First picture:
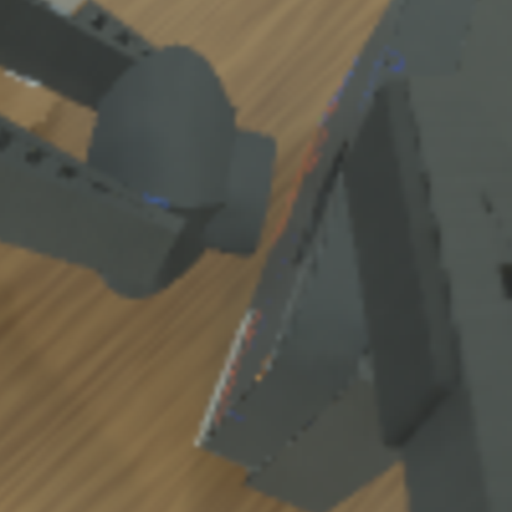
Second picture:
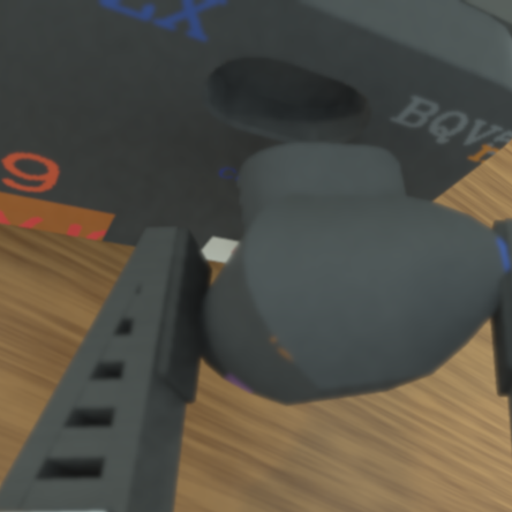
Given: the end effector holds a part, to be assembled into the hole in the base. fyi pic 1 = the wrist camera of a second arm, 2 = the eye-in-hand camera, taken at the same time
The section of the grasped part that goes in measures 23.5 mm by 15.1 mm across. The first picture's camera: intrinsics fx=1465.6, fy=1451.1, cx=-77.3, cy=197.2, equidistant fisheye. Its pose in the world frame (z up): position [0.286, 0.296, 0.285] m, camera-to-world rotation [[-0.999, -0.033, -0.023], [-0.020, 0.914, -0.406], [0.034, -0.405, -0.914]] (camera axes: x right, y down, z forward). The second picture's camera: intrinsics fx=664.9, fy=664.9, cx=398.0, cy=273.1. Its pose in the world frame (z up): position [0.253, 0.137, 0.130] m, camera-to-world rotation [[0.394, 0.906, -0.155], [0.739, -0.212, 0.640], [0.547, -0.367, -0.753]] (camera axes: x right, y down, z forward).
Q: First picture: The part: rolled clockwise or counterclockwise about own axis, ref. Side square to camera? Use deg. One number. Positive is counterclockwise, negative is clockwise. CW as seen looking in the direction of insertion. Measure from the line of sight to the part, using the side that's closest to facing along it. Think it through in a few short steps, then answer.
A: Across its leading end, its midline runs from [256, 249] to [271, 147]
Square to the camera, that would run from [250, 258] to [277, 136]
So it's rolled about 35° counterclockwise
Answer: 35
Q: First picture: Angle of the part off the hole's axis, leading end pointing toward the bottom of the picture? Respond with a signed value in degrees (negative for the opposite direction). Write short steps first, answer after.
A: Leading end at [264, 197]
30 mm back along its center line: [97, 160]
If it were straight, that would be at [107, 131]
The difference has a component of 31.0 px toward the bottom of the picture
At about 5.66 px/mm, that's 31.0 / 5.66 = 5.5 mm
Its tail end leans asin(5.5 / 30) = 11° that way, so its leading end points toward the top of the picture
Answer: -11
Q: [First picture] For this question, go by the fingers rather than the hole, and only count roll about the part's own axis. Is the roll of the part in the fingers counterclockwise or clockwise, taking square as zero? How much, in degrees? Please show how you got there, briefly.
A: Across its leading end, its midline runs from [256, 249] to [271, 147]
Square in the fingers, that would run from [263, 227] to [265, 168]
So it's rolled about 27° clockwise
Answer: Clockwise, 27 degrees
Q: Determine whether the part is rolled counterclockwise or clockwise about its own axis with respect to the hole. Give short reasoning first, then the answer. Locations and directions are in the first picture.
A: Across its leading end, its midline runs from [256, 249] to [271, 147]
Matched to the hole, that would run from [255, 253] to [273, 143]
So it's rolled about 8° counterclockwise
Answer: Counterclockwise
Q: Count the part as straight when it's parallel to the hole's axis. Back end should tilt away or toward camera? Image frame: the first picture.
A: away
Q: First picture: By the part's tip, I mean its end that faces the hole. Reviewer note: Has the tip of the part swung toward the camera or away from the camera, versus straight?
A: The tip has swung 2° away from the camera.
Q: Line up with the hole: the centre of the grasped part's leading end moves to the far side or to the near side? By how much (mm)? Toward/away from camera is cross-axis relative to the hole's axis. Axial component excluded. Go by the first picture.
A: Far side, 3.1 mm
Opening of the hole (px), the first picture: [321, 202]
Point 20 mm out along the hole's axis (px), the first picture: [218, 158]
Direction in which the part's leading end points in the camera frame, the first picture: [0.97, 0.21, -0.13]
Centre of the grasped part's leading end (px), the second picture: [320, 167]
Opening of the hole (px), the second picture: [288, 106]
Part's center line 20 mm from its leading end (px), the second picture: [342, 302]
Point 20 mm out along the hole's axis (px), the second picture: [289, 228]
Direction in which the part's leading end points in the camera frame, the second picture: [-0.18, -0.95, 0.25]
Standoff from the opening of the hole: 10.0 mm
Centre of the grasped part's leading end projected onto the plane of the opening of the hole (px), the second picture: [318, 110]
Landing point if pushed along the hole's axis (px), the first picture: [316, 219]
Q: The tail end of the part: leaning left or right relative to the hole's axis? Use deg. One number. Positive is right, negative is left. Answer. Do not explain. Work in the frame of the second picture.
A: 7
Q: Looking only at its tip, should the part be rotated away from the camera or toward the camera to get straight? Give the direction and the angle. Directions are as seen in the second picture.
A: Away from the camera, 8°
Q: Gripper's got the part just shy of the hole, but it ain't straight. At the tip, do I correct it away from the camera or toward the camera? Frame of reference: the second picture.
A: Away
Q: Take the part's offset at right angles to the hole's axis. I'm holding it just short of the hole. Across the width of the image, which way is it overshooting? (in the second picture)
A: To the right.
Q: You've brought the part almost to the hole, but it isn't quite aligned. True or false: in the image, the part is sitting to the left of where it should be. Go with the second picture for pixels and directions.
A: False
